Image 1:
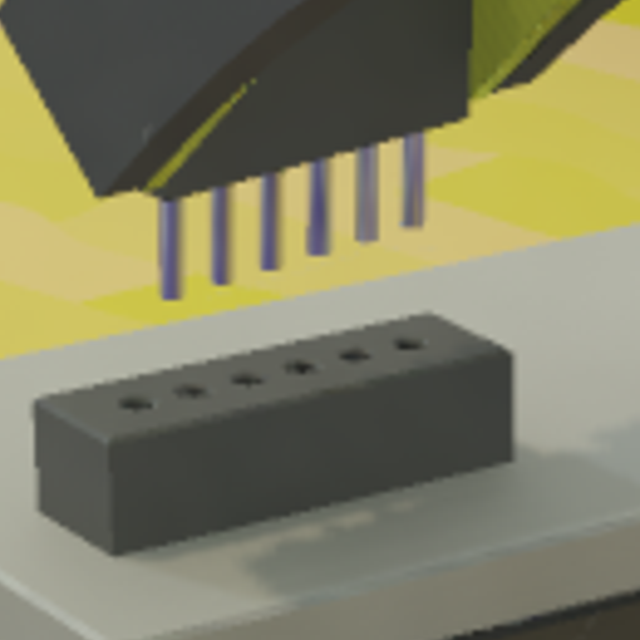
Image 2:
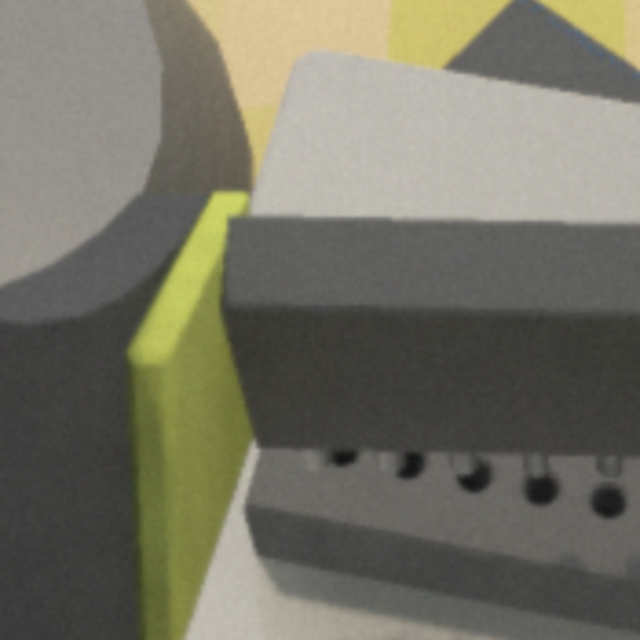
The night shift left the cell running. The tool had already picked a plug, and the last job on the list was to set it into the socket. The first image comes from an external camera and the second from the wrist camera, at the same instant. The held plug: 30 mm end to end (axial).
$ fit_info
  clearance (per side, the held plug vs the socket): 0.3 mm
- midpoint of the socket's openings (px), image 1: [276, 372]
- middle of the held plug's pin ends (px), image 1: [294, 259]
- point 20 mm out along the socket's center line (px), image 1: [270, 126]
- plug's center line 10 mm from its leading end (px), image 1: [296, 135]
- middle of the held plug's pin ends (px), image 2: [500, 462]
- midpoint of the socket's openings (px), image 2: [508, 481]
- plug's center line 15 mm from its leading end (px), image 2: [499, 372]
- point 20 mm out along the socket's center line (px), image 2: [507, 357]
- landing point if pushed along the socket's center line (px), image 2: [500, 519]
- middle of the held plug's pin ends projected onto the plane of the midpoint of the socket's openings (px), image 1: [297, 382]

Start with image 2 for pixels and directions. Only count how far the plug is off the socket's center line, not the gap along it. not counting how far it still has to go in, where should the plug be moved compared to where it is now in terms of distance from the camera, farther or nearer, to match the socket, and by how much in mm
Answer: farther, 3.0 mm

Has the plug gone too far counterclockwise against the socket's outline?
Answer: Yes

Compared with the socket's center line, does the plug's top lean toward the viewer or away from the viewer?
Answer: toward

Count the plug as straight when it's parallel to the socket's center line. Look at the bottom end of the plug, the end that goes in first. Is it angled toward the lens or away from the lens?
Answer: away

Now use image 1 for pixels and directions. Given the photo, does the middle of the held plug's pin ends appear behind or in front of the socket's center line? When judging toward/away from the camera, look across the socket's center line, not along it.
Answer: in front

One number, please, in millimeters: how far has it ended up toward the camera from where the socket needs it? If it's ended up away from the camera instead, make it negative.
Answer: +2.6 mm
